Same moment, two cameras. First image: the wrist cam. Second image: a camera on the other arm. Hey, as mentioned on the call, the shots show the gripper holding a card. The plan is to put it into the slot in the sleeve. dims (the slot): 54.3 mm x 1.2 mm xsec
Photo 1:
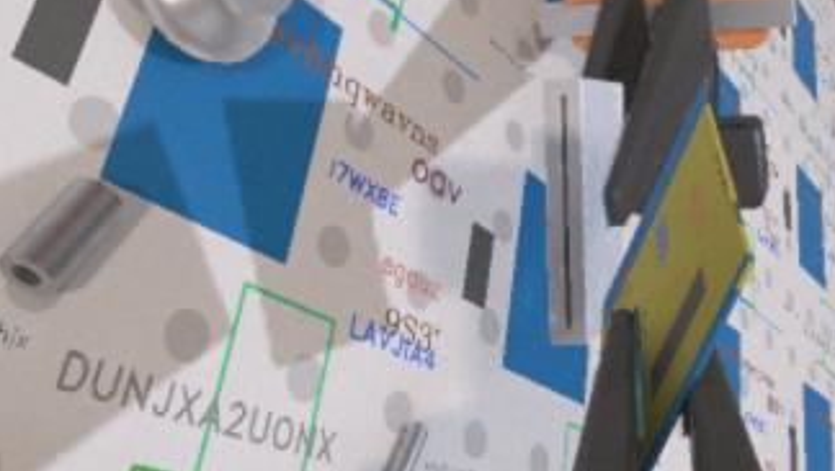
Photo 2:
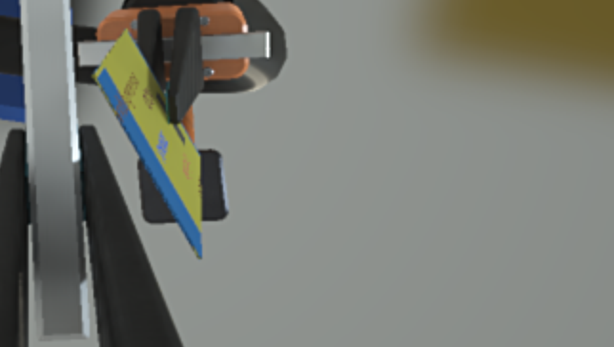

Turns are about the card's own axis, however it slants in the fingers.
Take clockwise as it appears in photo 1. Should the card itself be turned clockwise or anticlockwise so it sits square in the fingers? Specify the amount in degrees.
Anticlockwise, 26°
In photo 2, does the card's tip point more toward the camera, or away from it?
Toward
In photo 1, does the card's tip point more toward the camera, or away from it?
Away
